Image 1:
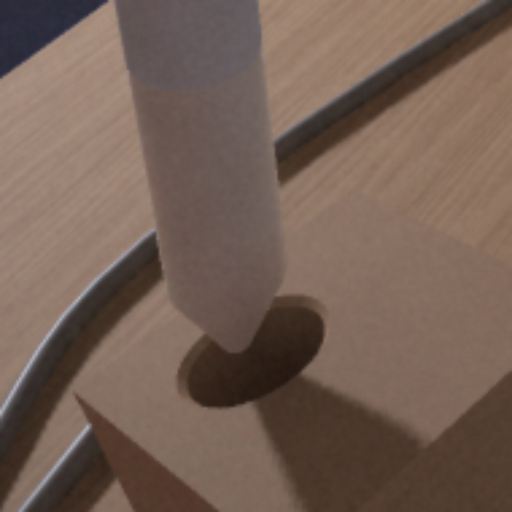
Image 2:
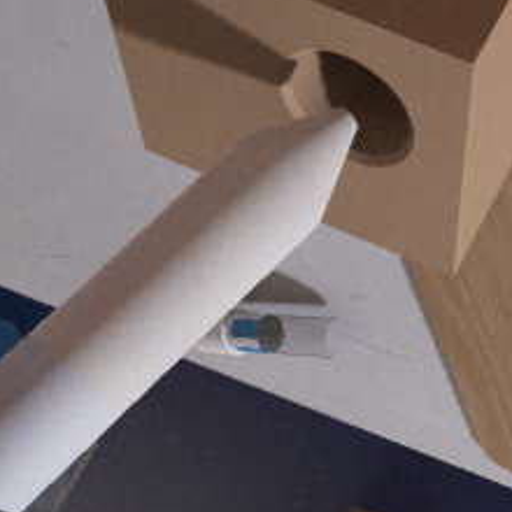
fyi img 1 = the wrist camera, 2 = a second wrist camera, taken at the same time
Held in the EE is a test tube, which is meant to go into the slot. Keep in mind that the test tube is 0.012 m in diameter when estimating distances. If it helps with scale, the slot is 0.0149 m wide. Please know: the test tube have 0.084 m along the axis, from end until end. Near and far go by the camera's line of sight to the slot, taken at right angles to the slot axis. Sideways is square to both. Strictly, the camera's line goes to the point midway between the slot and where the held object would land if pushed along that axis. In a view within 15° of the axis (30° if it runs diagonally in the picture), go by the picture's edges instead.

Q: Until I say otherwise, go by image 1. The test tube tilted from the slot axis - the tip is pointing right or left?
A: left
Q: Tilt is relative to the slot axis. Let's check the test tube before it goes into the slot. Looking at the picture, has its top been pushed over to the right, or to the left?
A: Right
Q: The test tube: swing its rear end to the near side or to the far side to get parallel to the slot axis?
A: far side
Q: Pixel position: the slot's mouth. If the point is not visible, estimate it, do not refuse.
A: [254, 349]
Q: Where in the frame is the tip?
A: [237, 341]
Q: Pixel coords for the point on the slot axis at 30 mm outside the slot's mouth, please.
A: [157, 127]
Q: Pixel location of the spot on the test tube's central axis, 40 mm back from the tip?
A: [196, 62]
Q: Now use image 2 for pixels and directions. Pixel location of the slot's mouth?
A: [346, 110]
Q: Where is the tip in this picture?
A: [347, 118]
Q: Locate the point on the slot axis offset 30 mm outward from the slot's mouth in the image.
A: [221, 323]
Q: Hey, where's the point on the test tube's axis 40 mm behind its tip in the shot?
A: [85, 366]
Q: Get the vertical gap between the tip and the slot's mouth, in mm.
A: 1.6 mm
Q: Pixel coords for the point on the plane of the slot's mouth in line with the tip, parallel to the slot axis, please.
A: [353, 107]
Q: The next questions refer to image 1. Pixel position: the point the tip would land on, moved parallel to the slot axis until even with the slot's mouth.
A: [242, 352]
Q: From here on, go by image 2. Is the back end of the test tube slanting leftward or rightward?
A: It slants leftward.
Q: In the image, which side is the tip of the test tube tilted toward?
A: Right
